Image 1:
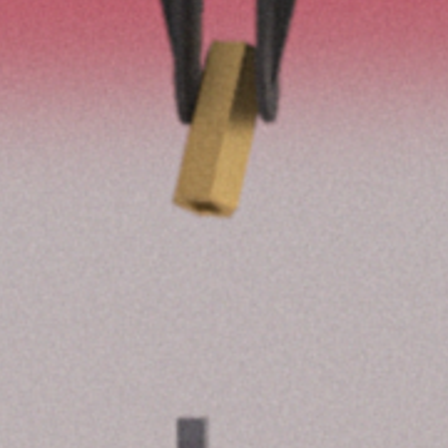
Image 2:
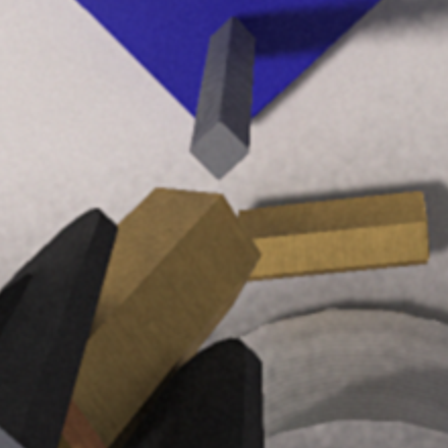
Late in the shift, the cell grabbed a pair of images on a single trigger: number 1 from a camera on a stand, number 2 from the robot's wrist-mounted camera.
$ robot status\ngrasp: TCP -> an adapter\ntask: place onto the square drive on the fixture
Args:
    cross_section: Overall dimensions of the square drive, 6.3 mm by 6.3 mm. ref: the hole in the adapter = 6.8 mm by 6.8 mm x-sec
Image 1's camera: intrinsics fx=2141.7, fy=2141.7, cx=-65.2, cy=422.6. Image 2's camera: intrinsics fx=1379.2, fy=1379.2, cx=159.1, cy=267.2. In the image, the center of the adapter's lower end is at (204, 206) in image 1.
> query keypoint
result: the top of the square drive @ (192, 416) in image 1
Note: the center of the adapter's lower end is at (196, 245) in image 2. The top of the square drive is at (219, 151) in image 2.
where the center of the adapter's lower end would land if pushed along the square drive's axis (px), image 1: (206, 417)
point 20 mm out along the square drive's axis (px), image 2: (213, 198)
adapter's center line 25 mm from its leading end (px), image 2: (90, 363)
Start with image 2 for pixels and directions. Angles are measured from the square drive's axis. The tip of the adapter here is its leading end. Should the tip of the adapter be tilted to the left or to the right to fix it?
The tip should be tilted to the left.
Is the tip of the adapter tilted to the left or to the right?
The tip is tilted to the right.
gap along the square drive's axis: 47.3 mm
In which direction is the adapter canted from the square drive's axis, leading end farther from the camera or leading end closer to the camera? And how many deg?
closer, 11°
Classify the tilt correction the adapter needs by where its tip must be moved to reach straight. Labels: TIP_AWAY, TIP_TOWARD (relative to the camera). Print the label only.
TIP_AWAY
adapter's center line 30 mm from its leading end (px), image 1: (232, 82)
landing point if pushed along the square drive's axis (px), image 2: (213, 123)
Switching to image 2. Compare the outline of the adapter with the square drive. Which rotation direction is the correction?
Counterclockwise
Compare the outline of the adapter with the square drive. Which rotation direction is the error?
Clockwise
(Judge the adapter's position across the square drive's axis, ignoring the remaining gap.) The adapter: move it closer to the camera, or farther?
Farther
